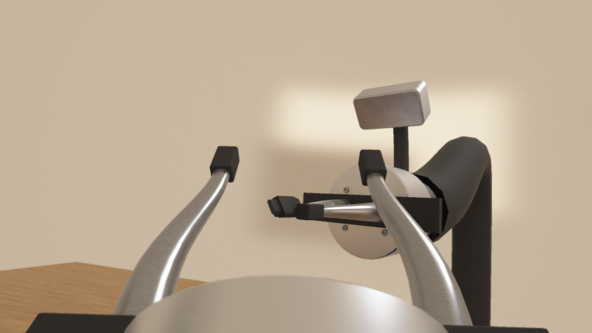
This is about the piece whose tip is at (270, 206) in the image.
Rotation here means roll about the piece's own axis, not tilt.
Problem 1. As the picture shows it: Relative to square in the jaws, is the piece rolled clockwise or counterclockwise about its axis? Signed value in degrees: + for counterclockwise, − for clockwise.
29
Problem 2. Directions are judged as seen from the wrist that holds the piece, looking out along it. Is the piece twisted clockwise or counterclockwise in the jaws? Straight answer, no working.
clockwise
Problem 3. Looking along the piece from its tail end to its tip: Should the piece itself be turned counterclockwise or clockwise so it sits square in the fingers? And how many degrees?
counterclockwise, 29°
